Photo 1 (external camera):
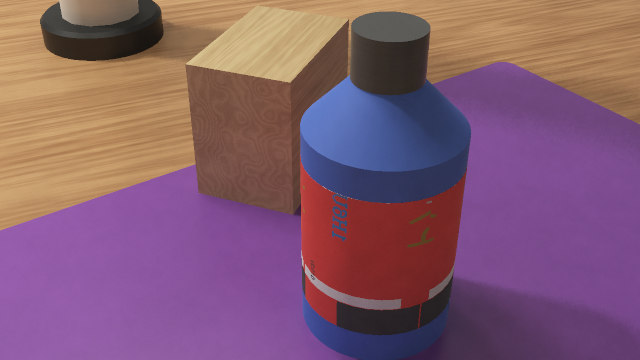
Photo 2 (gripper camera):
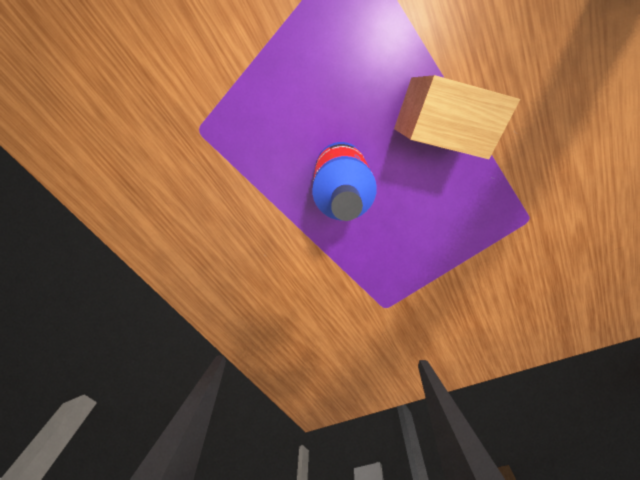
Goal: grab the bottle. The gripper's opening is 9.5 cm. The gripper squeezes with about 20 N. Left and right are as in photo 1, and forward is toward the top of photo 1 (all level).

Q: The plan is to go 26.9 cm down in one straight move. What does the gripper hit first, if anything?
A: The bottle
